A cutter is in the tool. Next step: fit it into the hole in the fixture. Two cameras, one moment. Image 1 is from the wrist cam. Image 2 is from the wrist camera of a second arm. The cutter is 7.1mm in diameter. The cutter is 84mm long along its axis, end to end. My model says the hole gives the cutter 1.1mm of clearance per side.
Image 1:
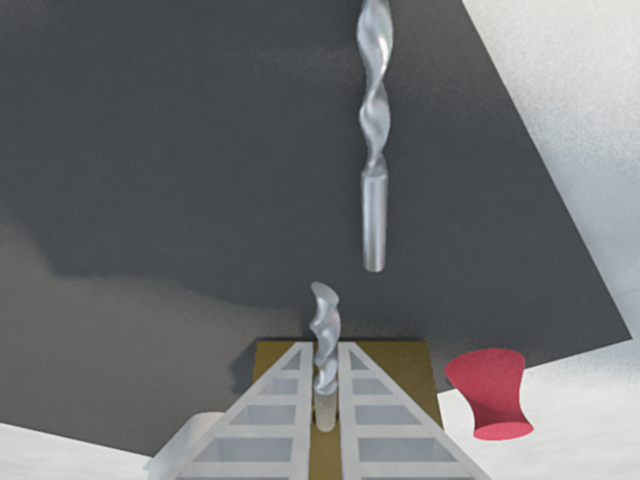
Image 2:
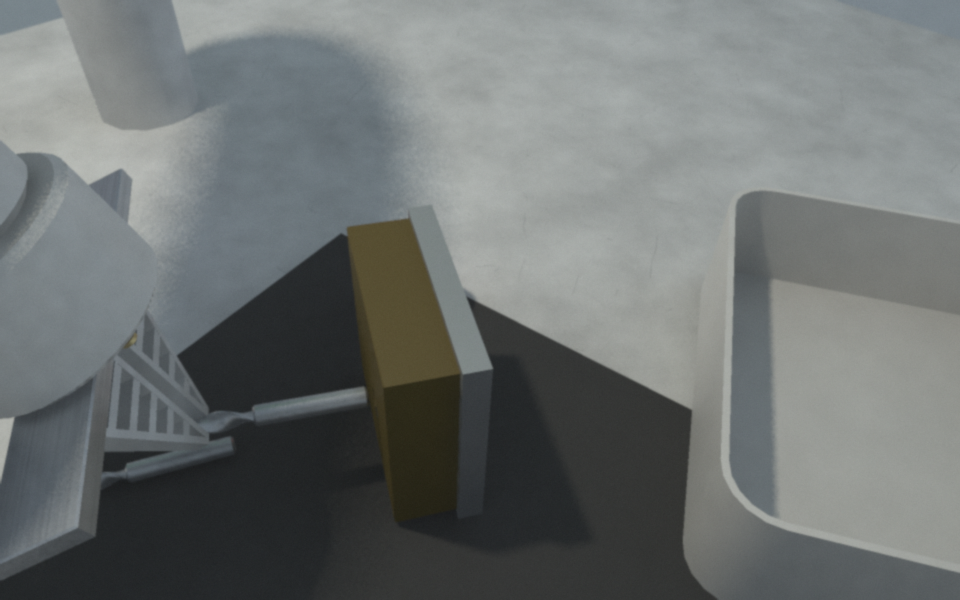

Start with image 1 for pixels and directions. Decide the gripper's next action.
Move the cutter 4 mm away from the viewer. Then push it straight in.
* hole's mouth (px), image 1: (324, 413)
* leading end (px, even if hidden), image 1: (325, 422)
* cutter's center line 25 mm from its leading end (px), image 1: (325, 397)
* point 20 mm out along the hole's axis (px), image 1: (324, 392)
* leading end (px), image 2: (367, 396)
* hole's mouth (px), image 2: (375, 402)
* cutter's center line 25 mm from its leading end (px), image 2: (293, 409)
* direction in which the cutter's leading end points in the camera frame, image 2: [0.96, -0.14, 0.23]
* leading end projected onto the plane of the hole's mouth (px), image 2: (374, 395)
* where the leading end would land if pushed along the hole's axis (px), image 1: (325, 424)
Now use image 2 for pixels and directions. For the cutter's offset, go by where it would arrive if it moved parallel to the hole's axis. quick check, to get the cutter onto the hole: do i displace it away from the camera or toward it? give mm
away from the camera, 3 mm
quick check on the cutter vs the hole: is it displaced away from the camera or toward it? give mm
toward the camera, 3 mm
